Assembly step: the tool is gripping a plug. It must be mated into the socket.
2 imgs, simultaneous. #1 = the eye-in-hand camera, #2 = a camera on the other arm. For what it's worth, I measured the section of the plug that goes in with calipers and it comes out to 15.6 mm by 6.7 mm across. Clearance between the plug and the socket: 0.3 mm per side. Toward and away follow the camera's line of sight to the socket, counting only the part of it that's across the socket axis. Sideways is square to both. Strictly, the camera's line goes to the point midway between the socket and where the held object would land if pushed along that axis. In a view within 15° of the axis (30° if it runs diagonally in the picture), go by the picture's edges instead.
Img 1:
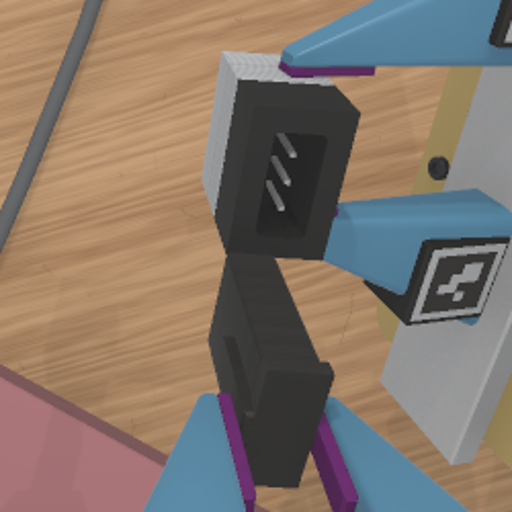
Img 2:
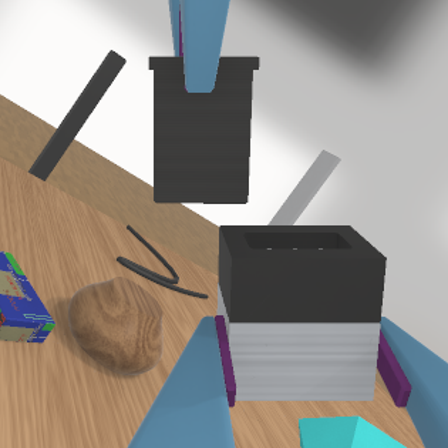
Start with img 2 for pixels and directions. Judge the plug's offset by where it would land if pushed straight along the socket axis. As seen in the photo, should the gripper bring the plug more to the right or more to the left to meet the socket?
It should bring it more to the right.
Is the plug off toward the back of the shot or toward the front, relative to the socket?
Toward the back
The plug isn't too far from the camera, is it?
Yes, it is.
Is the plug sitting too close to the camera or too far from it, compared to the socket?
Too far
